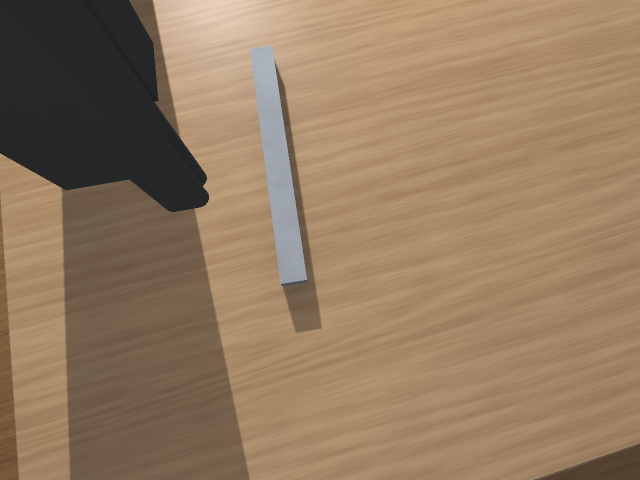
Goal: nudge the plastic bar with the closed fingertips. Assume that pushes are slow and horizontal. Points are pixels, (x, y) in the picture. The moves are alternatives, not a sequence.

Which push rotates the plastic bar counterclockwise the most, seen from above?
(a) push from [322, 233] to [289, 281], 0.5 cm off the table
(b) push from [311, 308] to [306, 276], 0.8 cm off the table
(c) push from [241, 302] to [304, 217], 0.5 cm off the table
(c)

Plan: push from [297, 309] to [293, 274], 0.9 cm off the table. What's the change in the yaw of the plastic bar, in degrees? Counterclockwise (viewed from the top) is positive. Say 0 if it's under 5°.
0

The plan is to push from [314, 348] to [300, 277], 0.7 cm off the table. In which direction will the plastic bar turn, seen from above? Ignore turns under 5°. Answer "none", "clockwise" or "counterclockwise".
none

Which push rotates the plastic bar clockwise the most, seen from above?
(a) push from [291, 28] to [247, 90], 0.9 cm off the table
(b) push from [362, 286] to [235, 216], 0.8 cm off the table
(b)

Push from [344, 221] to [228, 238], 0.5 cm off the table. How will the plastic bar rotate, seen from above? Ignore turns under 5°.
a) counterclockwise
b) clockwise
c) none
b

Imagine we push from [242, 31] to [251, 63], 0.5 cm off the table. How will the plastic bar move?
It slides along with almost no turn.
